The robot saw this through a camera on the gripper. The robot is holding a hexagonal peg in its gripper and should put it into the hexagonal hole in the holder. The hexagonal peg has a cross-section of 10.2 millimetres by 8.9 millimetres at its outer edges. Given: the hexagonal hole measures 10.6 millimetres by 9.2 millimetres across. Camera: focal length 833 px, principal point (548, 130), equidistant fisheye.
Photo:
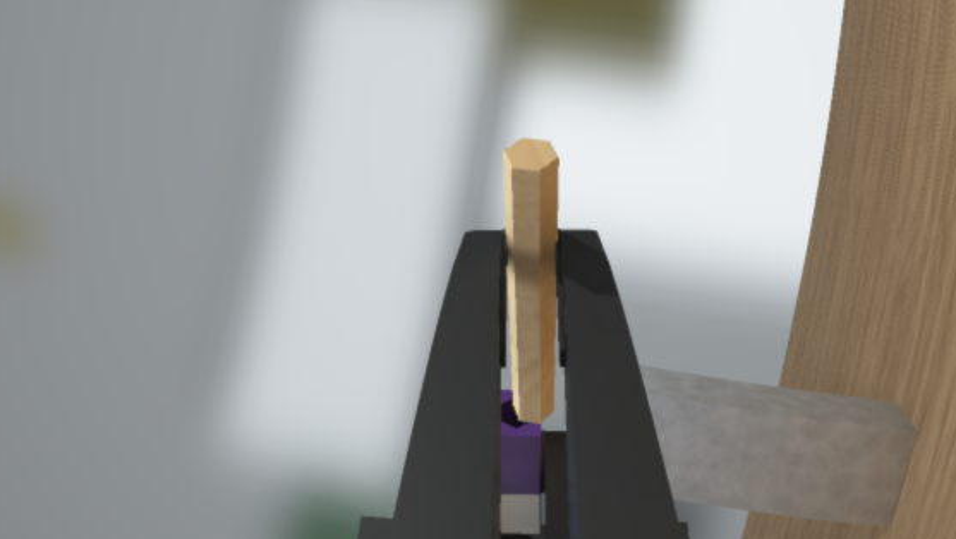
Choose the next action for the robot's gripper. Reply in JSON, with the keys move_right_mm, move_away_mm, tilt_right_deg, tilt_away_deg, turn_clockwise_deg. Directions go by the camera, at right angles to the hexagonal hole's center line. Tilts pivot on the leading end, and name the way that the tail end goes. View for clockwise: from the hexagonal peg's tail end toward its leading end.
{"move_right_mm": -4.4, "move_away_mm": 10.9, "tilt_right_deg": 0, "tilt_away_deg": 0, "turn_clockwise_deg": 19}
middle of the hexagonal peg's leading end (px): (533, 408)
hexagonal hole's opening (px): (516, 412)
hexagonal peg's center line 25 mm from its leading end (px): (532, 347)
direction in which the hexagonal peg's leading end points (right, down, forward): [-0.01, 0.79, 0.61]
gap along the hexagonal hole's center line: 18.8 mm
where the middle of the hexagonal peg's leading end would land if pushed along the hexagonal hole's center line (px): (534, 446)
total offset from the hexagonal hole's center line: 11.8 mm
